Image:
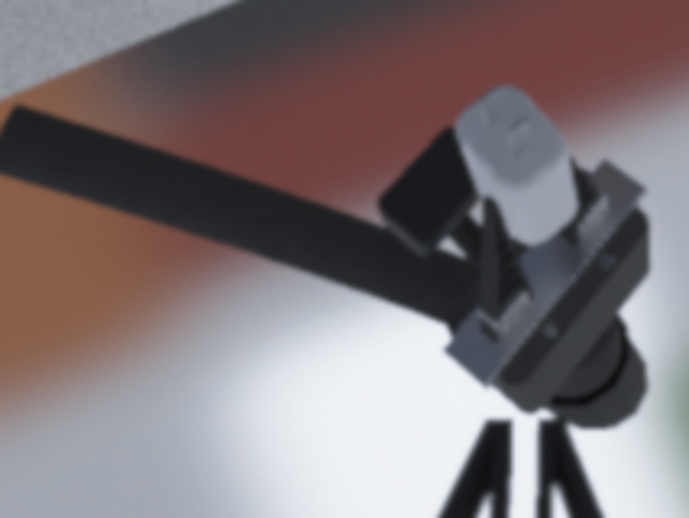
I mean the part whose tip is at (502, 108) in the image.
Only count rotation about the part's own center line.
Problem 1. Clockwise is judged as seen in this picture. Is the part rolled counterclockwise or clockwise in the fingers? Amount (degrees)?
Clockwise, 11 degrees
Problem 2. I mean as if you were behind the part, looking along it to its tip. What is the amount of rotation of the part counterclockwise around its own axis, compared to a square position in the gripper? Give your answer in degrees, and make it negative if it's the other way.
11
